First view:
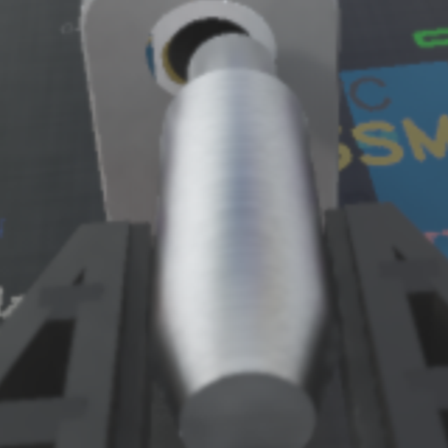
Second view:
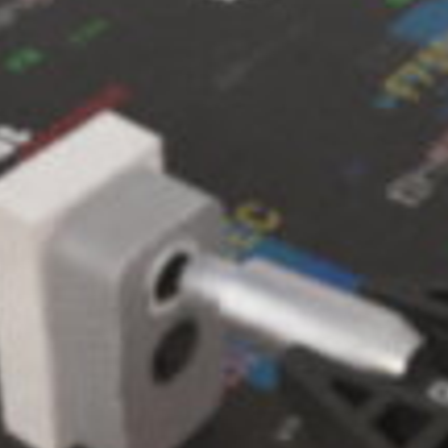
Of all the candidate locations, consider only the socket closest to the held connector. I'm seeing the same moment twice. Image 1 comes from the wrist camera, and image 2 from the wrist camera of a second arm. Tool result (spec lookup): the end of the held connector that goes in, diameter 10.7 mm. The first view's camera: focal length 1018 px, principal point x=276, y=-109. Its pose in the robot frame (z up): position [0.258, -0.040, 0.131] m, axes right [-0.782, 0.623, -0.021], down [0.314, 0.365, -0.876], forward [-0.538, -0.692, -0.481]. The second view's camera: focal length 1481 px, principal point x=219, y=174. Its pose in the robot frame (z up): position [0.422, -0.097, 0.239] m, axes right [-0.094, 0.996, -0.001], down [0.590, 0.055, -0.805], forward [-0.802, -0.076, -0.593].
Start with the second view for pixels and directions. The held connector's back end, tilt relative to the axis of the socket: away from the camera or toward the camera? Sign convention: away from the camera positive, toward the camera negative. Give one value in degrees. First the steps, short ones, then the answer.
If it were straight, the held connector would be seen about 60° from end-on
It's seen about 54° from end-on
Its back end leans 60 - 54 = 6° toward the camera, so its tip points away from the camera
Answer: -6

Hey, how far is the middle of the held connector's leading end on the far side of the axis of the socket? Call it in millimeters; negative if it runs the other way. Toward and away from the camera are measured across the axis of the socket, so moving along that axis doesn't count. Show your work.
The second view: tip at x=192, y=275, socket at x=172, y=276
The first view: tip at x=232, y=65, socket at x=211, y=52
Let g be the gap along the axis, d the offset away from the second view's camera, and s the offset downward in the second view
s ≈ -2.0 mm
In the second view it looks 3.3 mm out along the axis: 0.86 g + 0.51 d = 3.3
In the first view it looks 2.6 mm across the axis (right is positive): 0.68 d - 0.73 s = 2.6
Solving: g = 2.8 mm, d = 1.7 mm
Answer: 1.7

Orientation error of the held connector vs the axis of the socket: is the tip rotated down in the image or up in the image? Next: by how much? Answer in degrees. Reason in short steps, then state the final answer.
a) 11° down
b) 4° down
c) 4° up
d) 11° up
Tip at x=192, y=275
50 mm back along its center line: x=403, y=366
If it were straight, that would be at x=404, y=390
The difference has a component of 20.7 px up in the image
At about 5.62 px/mm, that's 20.7 / 5.62 = 3.7 mm
Its back end leans asin(3.7 / 50) = 4° that way, so its tip points down in the image
Answer: b
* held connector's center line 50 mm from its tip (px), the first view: x=246, y=397
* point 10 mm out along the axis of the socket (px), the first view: x=212, y=104
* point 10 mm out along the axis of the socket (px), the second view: x=211, y=297
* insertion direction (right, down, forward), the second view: [-0.77, -0.38, 0.51]
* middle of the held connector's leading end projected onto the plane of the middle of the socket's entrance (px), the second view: x=181, y=269
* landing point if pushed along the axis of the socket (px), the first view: x=231, y=50
